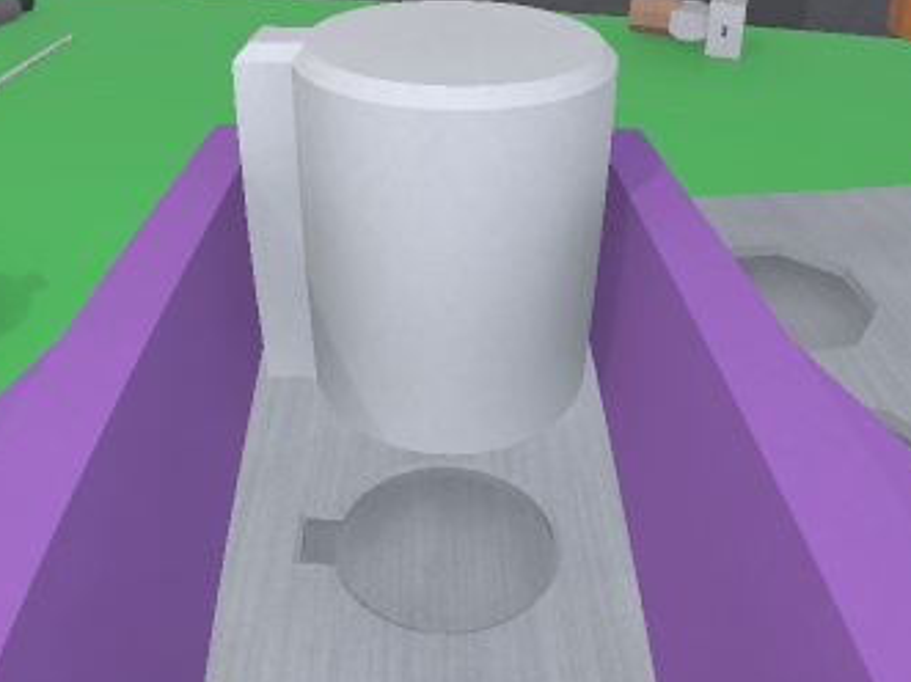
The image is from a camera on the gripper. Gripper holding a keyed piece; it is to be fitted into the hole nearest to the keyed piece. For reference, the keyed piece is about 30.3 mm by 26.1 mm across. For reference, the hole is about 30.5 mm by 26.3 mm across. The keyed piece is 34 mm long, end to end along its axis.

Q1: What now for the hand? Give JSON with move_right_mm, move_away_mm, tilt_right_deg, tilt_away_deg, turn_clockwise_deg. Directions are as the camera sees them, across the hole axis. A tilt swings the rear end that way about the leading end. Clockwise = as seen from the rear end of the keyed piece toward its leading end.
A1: {"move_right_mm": 0.0, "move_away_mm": 0.0, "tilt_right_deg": 0, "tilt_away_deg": 0, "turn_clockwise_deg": 0}
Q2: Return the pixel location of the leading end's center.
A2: (449, 367)
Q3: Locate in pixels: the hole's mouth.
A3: (446, 539)
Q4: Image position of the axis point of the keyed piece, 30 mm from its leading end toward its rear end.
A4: (454, 79)
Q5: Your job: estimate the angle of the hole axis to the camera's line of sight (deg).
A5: 36.9 degrees
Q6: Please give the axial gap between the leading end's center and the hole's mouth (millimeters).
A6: 28.6 mm
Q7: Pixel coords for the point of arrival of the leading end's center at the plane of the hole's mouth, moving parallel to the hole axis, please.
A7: (446, 540)
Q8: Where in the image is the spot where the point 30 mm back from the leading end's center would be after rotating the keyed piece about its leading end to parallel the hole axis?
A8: (455, 79)
